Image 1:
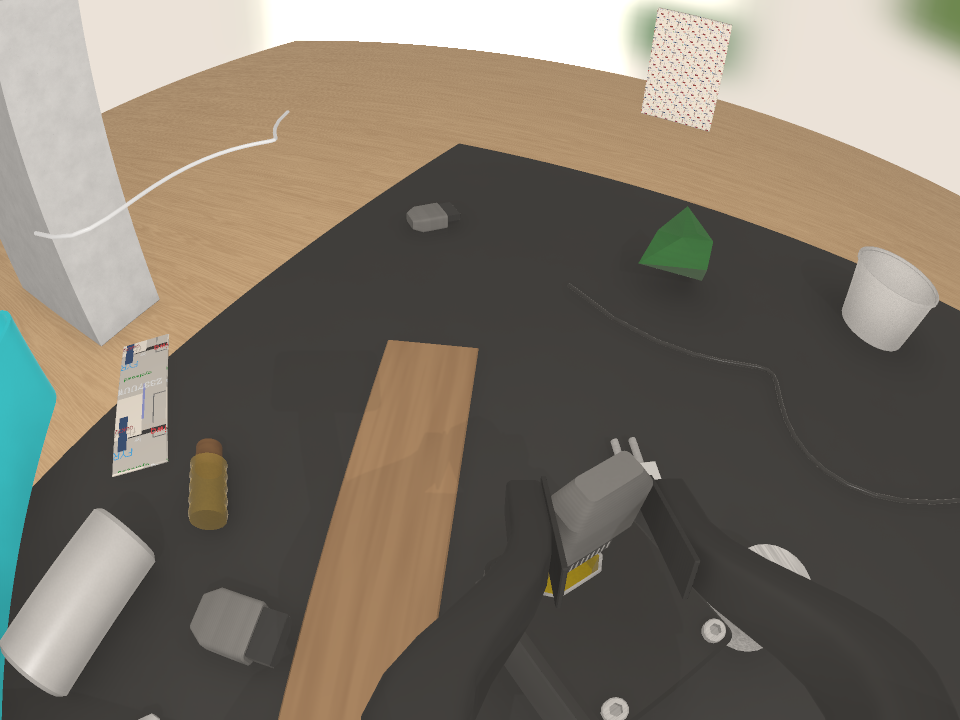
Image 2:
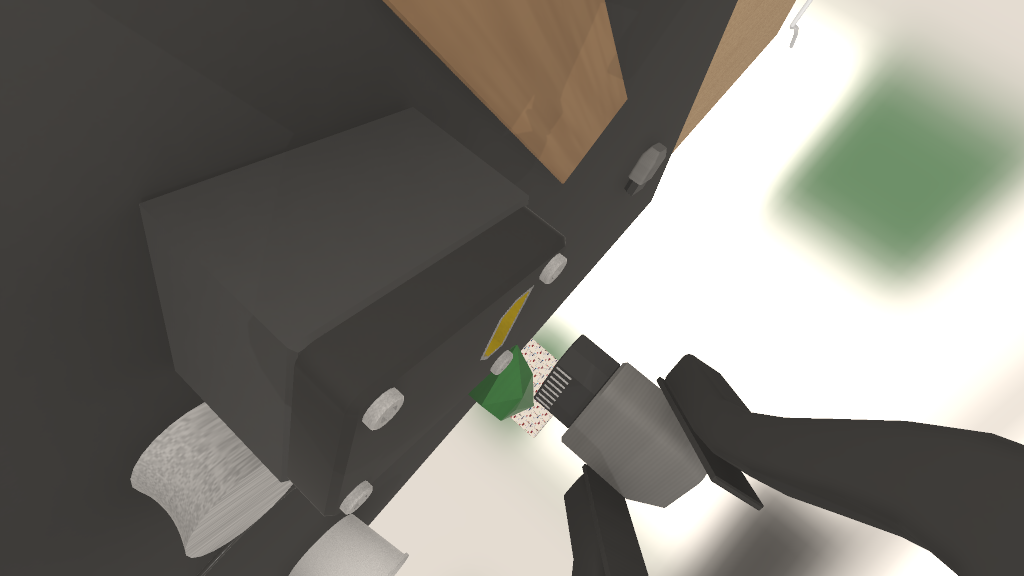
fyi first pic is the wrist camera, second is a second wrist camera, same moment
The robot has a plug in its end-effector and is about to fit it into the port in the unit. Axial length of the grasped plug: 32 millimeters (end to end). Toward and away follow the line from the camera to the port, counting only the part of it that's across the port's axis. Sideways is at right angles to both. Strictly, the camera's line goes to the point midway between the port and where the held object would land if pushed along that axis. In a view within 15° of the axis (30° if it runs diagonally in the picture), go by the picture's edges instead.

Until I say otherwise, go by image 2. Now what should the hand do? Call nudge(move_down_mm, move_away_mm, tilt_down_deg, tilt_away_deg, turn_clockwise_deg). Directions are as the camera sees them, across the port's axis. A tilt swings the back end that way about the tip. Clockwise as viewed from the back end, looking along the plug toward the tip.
nudge(0.2, 0.0, 0, 0, 0)
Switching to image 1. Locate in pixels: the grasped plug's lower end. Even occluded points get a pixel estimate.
[578, 548]
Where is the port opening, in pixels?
[569, 571]
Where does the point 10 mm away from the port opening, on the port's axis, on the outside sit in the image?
[576, 554]
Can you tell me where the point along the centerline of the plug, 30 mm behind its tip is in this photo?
[607, 481]
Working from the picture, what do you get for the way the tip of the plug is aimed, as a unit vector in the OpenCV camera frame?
[-0.04, 0.72, 0.69]
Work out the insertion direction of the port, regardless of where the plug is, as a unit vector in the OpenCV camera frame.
[-0.04, 0.72, 0.69]
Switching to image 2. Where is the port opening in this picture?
[503, 328]
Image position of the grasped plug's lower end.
[554, 370]
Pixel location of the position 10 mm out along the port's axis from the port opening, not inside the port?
[541, 360]
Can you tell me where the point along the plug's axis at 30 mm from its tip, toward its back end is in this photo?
[678, 475]
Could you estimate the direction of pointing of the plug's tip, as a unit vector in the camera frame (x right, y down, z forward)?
[-0.75, -0.62, 0.23]
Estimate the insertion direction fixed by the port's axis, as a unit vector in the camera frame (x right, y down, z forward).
[-0.75, -0.62, 0.23]
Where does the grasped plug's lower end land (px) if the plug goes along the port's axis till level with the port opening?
[504, 327]
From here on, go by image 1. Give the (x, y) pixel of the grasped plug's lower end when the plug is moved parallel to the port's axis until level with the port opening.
[569, 570]
